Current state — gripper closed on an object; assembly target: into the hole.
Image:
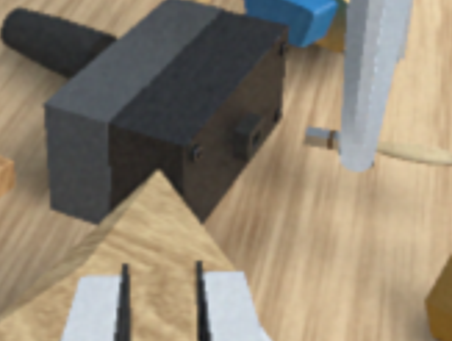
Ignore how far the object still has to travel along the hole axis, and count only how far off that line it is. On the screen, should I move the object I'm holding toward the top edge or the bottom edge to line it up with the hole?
bottom
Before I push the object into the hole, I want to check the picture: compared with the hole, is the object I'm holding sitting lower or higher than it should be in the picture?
higher
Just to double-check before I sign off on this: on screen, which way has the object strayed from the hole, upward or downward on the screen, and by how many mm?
Upward, 4.9 mm
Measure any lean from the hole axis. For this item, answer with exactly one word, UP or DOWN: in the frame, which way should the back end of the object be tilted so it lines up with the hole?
DOWN
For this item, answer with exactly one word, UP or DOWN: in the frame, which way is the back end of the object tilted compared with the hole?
UP
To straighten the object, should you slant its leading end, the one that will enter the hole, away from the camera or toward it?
away
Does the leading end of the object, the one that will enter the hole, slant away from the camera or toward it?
toward
